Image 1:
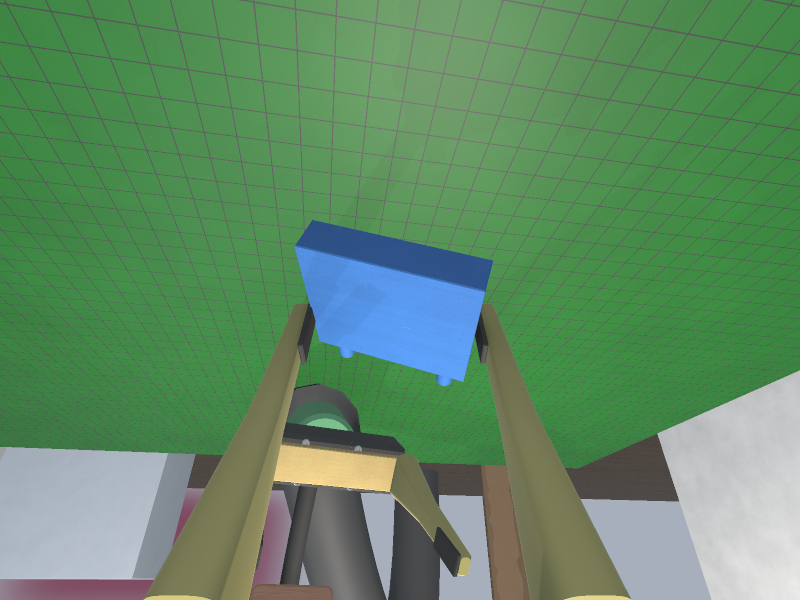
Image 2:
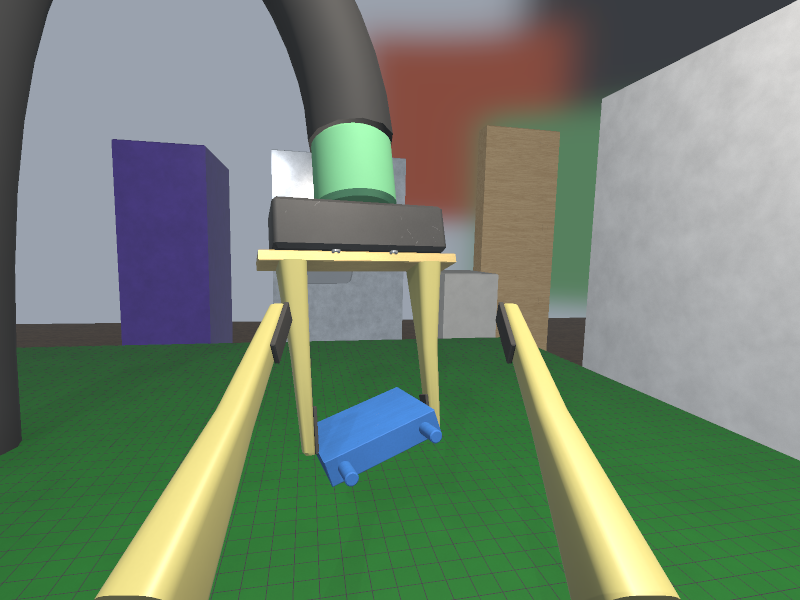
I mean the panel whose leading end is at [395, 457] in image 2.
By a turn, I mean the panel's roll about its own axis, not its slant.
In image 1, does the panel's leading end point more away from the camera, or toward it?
away

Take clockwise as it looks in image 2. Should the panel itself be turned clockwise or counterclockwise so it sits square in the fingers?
clockwise
